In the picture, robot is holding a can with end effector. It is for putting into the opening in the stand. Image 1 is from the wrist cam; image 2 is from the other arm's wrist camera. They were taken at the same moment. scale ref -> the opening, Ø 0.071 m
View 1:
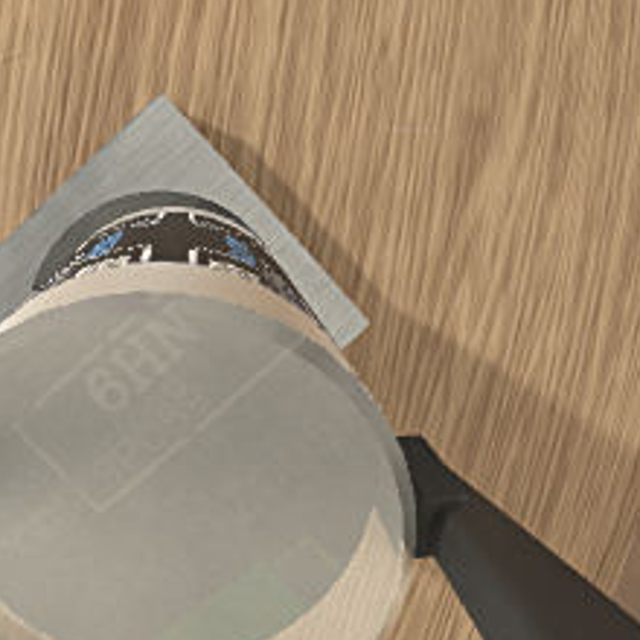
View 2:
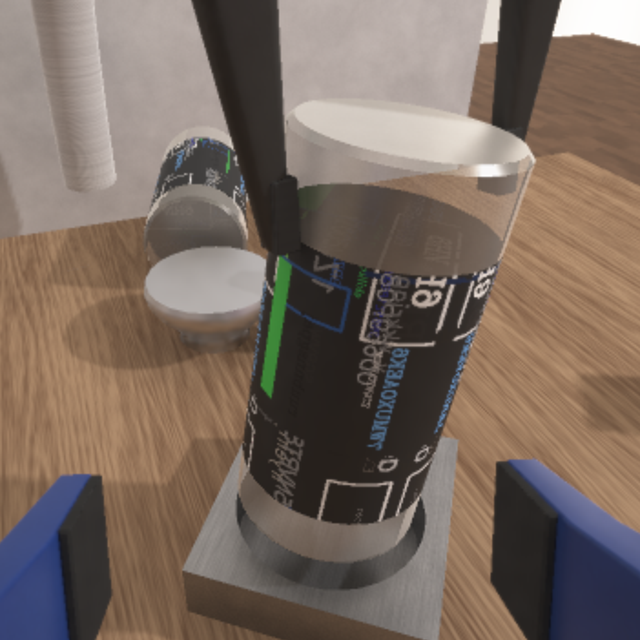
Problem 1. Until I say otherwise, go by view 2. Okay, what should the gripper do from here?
Tilt the can's rear end 6.5° left and 4.7° towards the camera, pivoting on its leading end. Shift the can 2.3 mm right. Then slide it straight in.
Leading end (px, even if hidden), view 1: x=173, y=329
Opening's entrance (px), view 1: x=159, y=322
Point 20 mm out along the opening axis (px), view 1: x=167, y=339
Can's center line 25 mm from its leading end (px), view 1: x=171, y=351
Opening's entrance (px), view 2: x=329, y=504
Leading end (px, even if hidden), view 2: x=324, y=493
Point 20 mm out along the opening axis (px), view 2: x=332, y=468
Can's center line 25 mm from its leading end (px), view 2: x=336, y=442
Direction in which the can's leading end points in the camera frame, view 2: [-0.11, 0.84, 0.53]
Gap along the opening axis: 8.1 mm
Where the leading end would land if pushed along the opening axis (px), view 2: x=323, y=507
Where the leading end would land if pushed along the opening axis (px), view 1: x=169, y=323
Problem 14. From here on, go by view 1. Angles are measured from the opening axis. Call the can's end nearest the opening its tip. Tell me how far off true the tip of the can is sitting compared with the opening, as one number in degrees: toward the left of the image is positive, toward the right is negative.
-8.0°
